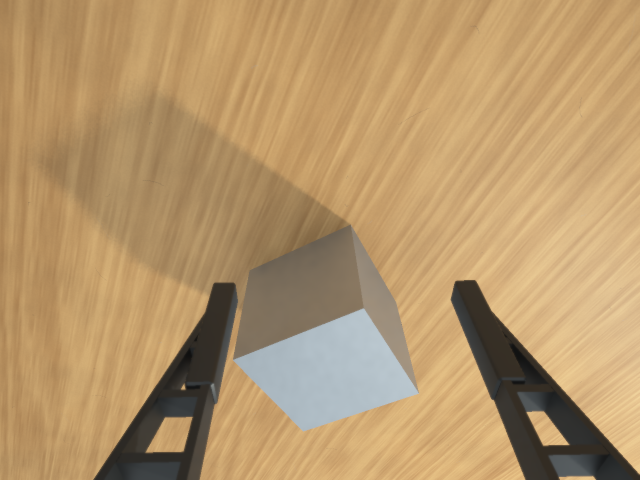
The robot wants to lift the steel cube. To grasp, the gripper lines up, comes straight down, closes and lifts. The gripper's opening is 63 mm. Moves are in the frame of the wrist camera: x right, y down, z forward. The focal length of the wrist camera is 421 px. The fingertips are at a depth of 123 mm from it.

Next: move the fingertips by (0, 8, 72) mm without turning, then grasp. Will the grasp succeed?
No

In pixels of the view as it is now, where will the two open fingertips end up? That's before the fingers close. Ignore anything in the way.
(268, 289) and (404, 288)

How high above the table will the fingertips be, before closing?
40 mm
